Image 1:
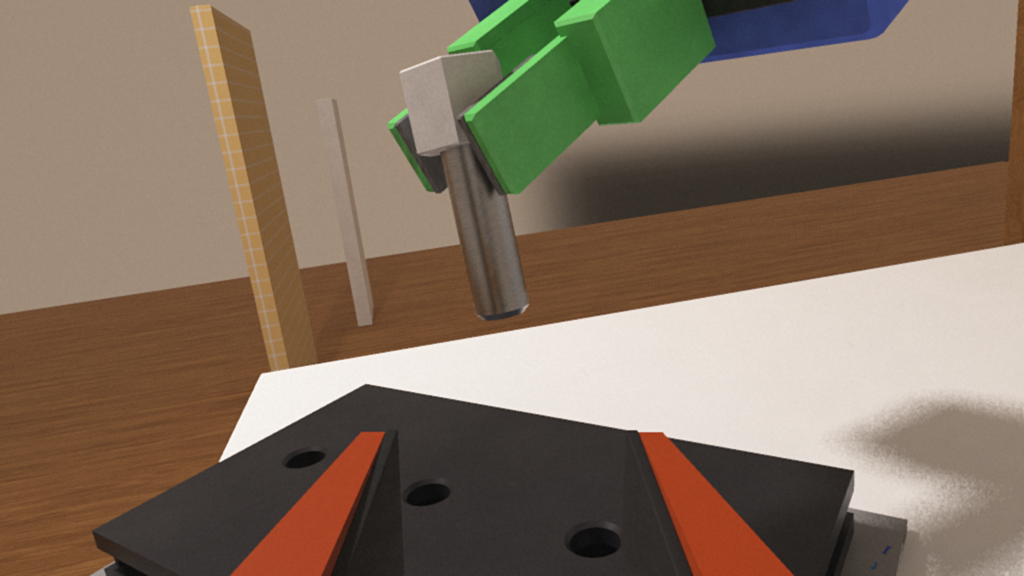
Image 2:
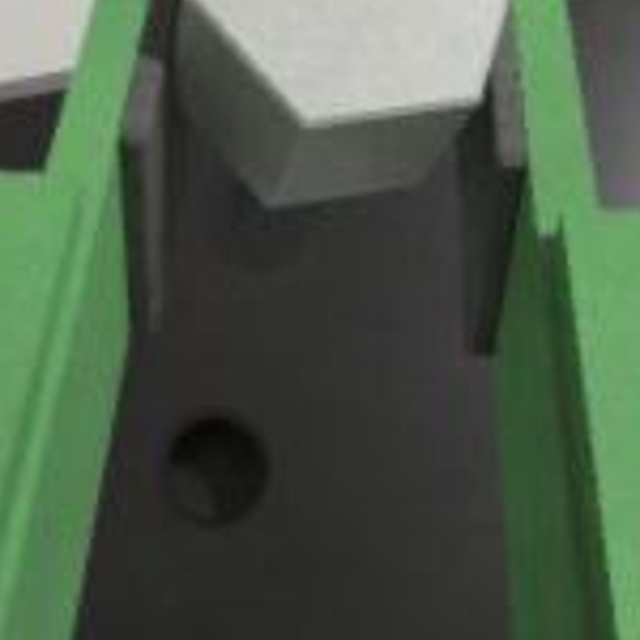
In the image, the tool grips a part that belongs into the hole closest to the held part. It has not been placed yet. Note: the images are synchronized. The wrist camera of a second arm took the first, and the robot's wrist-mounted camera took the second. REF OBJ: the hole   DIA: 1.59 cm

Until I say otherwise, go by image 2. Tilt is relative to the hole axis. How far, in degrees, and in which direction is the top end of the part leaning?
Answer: 8° to the right

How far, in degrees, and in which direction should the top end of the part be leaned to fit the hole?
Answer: 8° to the left

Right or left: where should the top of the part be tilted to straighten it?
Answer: left

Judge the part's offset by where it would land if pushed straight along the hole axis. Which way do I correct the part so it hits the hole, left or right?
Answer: left

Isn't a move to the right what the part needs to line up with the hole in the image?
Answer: No

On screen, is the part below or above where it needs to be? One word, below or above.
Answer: above
